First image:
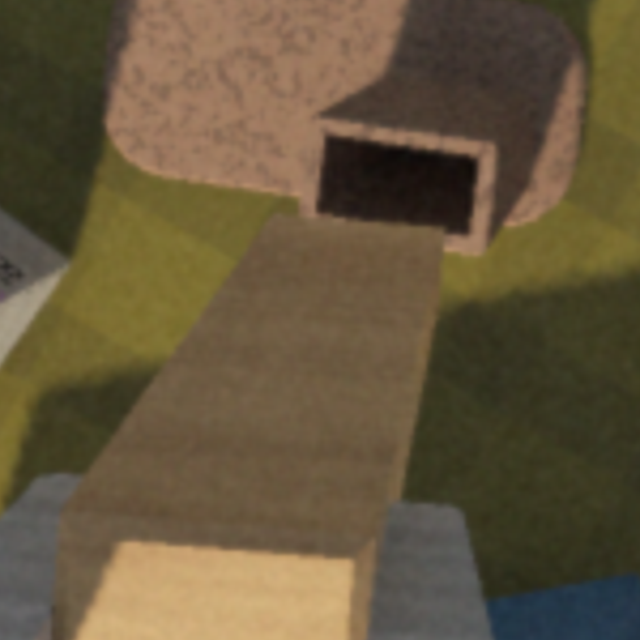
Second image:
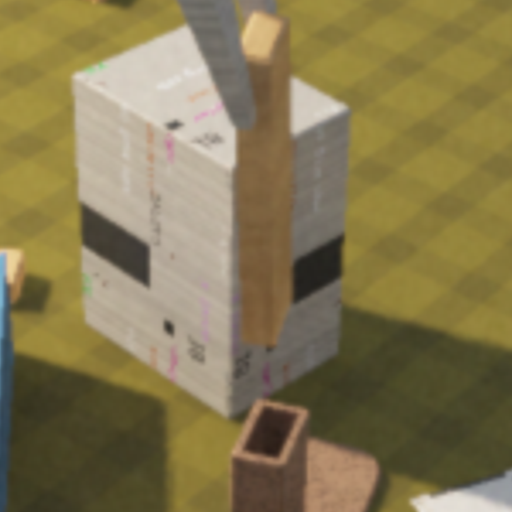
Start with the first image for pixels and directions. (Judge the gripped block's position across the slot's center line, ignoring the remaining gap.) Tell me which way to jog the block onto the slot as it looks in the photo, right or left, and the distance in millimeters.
Left, 2.6 millimeters
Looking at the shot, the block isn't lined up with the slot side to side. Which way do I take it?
Left
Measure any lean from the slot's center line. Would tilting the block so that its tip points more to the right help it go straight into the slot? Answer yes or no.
yes
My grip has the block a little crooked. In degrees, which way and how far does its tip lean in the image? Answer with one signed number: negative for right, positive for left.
6°
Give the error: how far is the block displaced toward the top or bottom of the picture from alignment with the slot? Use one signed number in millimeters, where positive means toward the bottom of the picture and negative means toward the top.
+1.2 mm
